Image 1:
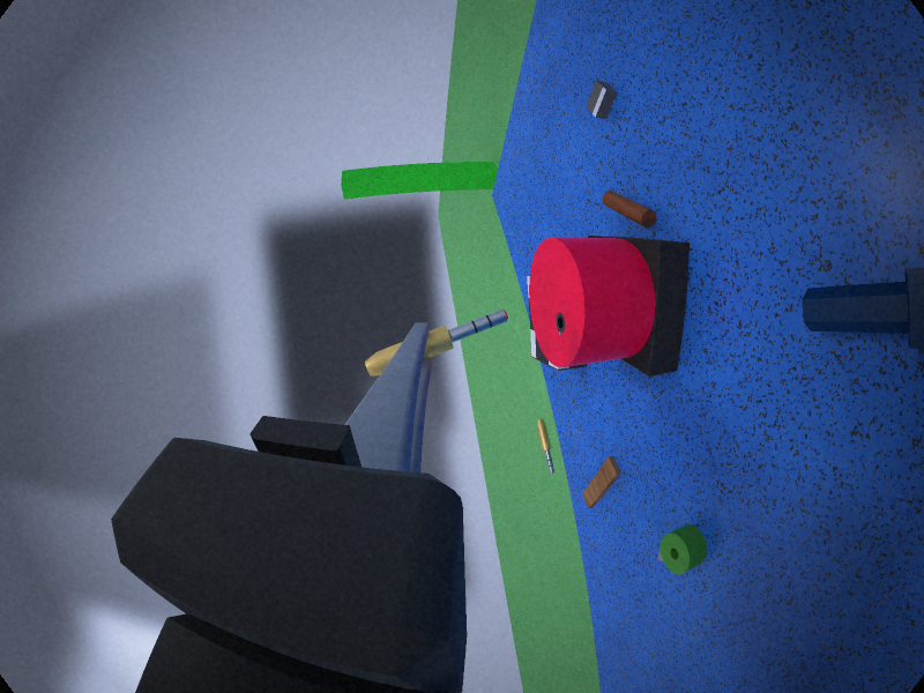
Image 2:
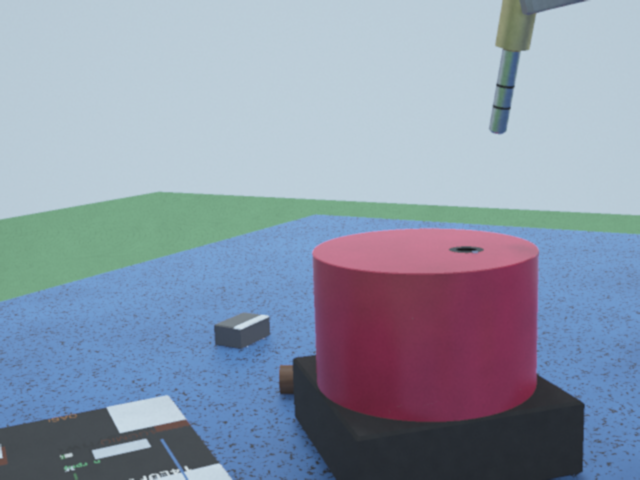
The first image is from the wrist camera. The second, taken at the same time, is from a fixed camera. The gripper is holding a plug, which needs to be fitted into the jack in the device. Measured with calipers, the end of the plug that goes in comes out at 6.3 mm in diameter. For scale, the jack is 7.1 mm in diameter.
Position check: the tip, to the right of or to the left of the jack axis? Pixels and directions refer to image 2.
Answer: Right
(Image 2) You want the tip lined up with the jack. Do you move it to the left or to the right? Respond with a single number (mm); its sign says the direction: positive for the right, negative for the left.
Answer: -10.4
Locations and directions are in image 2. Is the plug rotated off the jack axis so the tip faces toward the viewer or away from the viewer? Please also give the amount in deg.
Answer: Away, 12°
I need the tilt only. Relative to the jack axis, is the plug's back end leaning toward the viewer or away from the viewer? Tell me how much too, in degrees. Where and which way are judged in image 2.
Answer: Toward, 12°
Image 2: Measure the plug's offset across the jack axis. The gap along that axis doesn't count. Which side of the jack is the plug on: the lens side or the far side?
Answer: the far side
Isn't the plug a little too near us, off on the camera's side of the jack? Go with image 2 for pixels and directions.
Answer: No
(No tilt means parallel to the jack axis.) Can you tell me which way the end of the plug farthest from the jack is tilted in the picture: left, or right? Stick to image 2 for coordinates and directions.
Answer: Right
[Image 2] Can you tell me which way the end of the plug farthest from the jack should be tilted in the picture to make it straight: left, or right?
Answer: Left
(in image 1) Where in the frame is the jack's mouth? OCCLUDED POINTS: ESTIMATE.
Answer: (560, 322)
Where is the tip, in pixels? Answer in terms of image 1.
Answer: (506, 314)
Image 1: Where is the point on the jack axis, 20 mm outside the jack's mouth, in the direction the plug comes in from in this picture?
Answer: (528, 325)
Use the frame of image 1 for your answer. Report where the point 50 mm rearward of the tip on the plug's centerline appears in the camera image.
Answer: (409, 352)
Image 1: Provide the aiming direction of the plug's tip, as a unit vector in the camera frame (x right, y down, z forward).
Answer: [0.93, -0.36, 0.10]
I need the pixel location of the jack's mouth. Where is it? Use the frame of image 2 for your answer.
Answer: (466, 249)
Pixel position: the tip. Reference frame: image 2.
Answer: (497, 132)
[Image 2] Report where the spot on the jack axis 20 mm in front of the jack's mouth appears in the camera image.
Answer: (466, 191)
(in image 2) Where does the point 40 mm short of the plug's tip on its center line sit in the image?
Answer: (517, 17)
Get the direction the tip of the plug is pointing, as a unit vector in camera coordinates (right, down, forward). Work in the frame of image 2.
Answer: [-0.08, 0.91, 0.42]
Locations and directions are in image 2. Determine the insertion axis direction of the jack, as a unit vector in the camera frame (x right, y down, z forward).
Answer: [0.03, 0.98, 0.19]
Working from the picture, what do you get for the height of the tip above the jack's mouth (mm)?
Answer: 38.7 mm
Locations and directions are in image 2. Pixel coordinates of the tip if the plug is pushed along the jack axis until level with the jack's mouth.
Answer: (496, 239)
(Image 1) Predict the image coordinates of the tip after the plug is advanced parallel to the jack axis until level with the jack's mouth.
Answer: (576, 308)
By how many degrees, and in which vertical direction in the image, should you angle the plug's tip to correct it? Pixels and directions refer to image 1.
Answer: 15° down
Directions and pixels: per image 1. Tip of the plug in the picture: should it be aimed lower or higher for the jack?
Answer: lower
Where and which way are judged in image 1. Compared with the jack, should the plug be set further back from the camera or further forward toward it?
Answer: Further back
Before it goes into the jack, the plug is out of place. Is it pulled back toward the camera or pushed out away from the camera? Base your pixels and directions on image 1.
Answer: Pulled back
